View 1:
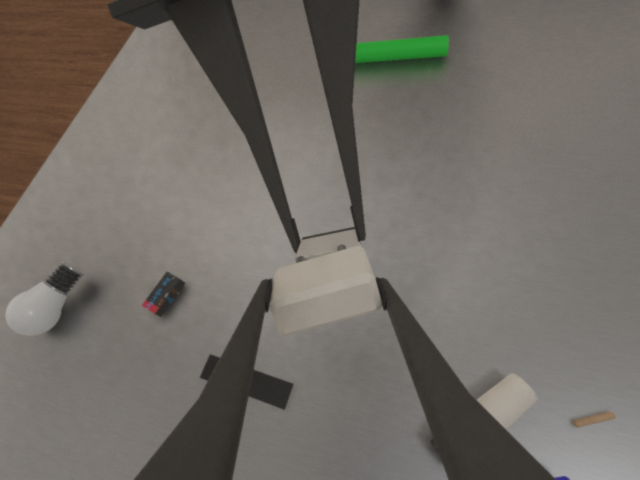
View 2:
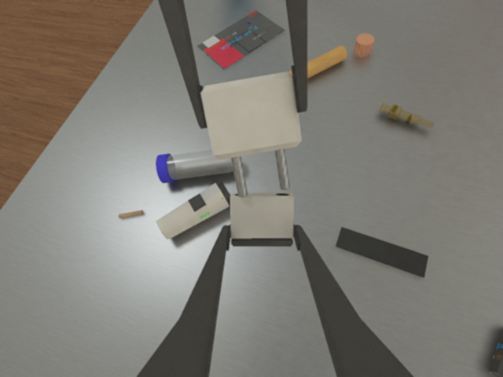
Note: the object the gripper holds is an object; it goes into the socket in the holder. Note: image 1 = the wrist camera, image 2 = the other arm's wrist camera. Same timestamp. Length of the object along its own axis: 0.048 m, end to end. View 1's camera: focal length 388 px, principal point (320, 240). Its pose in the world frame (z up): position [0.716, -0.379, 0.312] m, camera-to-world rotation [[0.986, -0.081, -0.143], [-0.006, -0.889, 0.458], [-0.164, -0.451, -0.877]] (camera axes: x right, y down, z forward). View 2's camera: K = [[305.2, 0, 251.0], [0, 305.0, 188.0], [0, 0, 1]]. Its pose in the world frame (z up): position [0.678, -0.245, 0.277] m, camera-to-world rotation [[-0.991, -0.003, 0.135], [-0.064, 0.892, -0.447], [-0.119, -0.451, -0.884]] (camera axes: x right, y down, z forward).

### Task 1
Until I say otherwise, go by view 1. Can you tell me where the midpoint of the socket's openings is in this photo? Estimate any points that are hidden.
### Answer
(326, 261)
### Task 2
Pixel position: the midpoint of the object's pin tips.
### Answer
(321, 254)
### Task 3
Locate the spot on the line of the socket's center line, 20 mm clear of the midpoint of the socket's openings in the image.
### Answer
(322, 285)
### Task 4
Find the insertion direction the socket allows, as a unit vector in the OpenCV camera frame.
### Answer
[0.11, -0.44, 0.89]
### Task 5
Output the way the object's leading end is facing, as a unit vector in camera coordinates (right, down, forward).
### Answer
[-0.03, -0.35, 0.94]
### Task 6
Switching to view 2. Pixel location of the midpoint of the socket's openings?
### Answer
(261, 194)
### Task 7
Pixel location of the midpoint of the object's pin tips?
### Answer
(264, 192)
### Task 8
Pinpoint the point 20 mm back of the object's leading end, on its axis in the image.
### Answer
(257, 148)
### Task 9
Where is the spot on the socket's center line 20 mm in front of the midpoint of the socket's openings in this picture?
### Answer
(262, 151)
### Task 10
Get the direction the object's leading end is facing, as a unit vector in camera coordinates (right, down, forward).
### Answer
[0.17, 0.96, 0.24]
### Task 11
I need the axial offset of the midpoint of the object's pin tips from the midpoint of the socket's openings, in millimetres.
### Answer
2
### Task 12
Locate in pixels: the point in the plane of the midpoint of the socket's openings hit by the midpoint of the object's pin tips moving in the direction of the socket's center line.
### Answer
(264, 196)
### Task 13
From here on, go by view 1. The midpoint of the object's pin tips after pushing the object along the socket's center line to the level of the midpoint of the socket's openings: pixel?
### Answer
(321, 252)
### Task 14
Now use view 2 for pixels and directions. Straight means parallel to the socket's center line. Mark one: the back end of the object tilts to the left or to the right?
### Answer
left
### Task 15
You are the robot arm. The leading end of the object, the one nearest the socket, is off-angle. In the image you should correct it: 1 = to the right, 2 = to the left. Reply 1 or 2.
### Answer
2
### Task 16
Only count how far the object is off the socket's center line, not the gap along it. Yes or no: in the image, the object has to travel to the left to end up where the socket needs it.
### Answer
Yes
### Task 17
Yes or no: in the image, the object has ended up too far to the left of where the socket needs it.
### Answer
No
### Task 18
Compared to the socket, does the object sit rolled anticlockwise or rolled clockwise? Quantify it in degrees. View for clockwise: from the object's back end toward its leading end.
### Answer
1° anticlockwise
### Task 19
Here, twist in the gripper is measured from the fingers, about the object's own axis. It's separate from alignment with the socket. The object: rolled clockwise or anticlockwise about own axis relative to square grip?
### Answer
anticlockwise
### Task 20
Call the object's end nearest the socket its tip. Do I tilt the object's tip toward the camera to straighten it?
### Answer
Yes.
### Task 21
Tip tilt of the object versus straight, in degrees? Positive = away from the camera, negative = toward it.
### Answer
+4°
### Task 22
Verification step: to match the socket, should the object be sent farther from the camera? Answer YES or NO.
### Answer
YES
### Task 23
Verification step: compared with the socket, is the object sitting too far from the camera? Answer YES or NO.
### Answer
NO
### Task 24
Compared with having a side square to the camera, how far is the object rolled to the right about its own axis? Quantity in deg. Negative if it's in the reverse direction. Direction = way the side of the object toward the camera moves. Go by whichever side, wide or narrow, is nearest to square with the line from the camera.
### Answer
2
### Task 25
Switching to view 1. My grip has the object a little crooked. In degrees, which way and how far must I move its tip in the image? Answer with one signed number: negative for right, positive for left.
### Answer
-7°
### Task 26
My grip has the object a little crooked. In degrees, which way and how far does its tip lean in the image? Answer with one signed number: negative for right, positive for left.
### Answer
7°
